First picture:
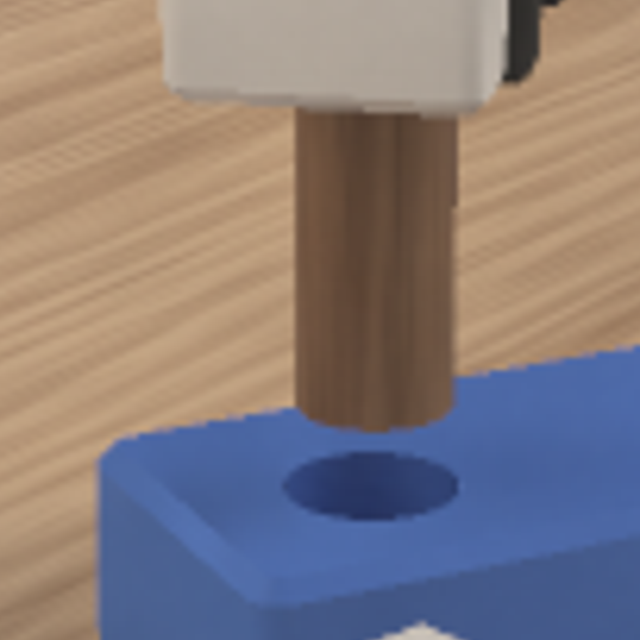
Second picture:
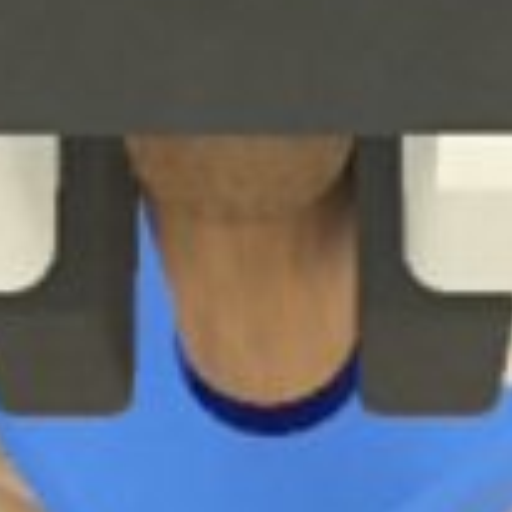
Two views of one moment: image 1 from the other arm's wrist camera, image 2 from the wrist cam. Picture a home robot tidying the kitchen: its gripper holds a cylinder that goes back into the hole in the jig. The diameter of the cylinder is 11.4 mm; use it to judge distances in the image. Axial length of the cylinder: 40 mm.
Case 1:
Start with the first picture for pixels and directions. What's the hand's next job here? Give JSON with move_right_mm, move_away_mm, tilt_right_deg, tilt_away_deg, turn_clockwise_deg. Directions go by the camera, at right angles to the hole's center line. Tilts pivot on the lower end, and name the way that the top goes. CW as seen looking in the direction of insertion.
{"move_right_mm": -0.2, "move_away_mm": -0.1, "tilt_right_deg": 0, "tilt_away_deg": 0, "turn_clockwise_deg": 0}
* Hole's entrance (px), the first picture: [371, 485]
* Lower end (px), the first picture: [374, 402]
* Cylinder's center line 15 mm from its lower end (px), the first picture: [375, 202]
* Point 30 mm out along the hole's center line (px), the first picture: [373, 84]
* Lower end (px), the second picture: [267, 311]
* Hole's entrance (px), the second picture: [273, 338]
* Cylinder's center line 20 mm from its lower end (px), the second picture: [255, 224]
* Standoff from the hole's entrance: 0.006 m
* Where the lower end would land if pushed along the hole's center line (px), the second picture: [270, 335]
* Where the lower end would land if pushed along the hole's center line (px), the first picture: [374, 484]
